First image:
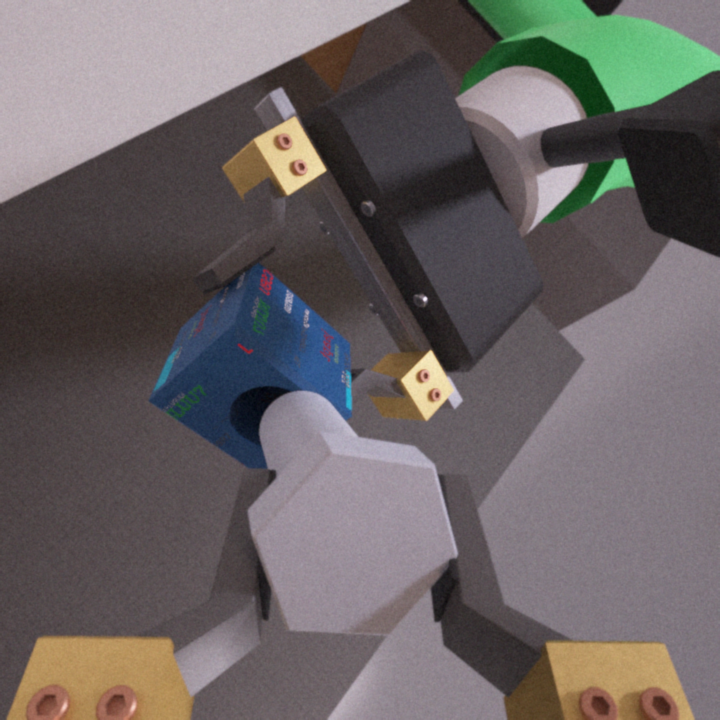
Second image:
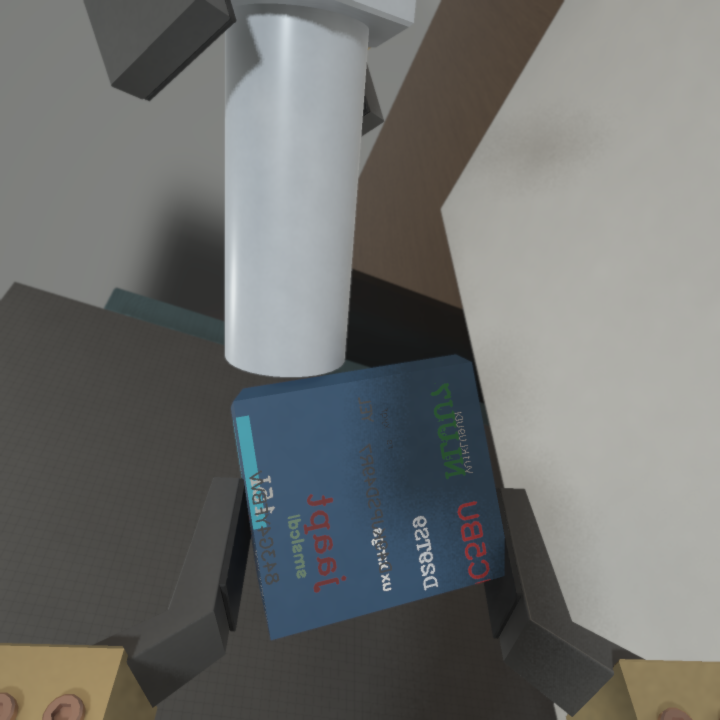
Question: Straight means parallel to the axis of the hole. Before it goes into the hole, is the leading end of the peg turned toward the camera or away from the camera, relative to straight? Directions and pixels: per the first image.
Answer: away
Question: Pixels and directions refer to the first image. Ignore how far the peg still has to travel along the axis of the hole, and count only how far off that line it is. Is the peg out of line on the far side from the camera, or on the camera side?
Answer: On the camera side, 1 mm.
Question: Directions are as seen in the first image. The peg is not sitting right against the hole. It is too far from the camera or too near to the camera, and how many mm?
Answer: Too near to the camera, by 1 mm.
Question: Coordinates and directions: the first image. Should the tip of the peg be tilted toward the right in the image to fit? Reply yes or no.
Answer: yes
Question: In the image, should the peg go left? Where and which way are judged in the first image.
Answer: Yes
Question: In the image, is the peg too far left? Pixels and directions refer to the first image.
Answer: No
